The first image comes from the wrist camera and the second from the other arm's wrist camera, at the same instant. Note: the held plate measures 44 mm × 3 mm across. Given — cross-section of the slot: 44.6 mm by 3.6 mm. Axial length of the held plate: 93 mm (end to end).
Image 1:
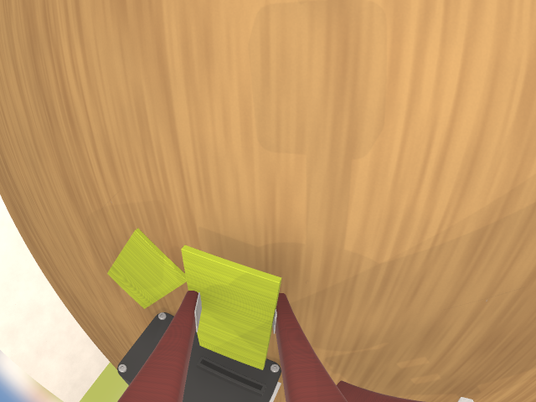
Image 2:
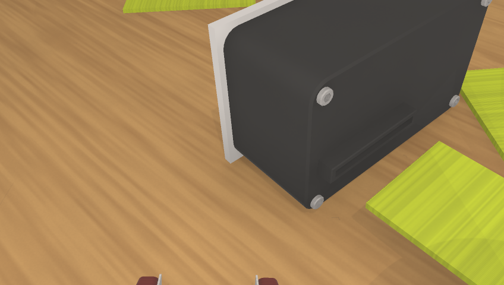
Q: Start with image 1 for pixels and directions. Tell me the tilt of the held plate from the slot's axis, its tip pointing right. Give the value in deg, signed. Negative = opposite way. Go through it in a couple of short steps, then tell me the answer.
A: Tip at (231, 356)
50 mm back along its center line: (230, 317)
If it were straight, that would be at (231, 318)
The difference has a component of 1.0 px left
At about 1.96 px/mm, that's 1.0 / 1.96 = 0.5 mm
Its back end leans asin(0.5 / 50) = 1° that way, so its tip points right
So: 1

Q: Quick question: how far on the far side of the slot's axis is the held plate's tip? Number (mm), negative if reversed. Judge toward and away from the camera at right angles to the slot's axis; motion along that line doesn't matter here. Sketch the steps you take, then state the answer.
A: Image 1: tip at (231, 356), slot at (230, 375)
Image 2: tip at (403, 172), slot at (376, 145)
Let g be the gap along the axis, d the offset away from image 1's camera, and s the offset to the right in image 1
s ≈ 0.7 mm
In image 1 it looks 12.4 mm out along the axis: 0.34 g + 0.94 d = 12.4
In image 2 it looks 14.2 mm out along the axis: 0.92 g + 0.38 d - 0.1 s = 14.2
Solving: g = 11.8 mm, d = 8.9 mm
So: 8.9

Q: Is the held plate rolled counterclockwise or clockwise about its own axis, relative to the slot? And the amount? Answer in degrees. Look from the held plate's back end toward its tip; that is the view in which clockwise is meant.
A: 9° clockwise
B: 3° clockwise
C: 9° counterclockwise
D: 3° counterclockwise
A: D

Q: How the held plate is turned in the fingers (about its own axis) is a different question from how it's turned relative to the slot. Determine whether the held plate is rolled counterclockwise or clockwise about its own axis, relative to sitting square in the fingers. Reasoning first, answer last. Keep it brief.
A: Across its tip, its midline runs from (200, 343) to (263, 368)
Square in the fingers, that would run from (197, 354) to (265, 356)
So it's rolled about 22° clockwise
So: Clockwise

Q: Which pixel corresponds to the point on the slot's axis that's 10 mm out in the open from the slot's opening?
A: (230, 369)

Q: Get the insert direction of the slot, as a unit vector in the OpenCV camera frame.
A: [-0.08, 0.79, 0.61]

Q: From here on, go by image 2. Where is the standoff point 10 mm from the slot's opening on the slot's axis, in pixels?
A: (397, 159)

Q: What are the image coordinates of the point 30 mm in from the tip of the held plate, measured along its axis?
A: (476, 219)

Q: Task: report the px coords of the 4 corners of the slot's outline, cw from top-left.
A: (335, 171), (413, 115), (411, 122), (335, 177)

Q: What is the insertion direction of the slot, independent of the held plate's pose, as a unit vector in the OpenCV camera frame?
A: [-0.63, -0.51, 0.58]

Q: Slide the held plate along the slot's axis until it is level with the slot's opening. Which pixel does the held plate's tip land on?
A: (378, 156)

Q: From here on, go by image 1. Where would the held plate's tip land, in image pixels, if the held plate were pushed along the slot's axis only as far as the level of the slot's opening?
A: (231, 363)

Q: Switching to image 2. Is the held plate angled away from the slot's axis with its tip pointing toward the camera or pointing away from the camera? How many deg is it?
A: 0°

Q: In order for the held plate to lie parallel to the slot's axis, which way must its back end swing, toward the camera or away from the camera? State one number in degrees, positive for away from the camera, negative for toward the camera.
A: 0
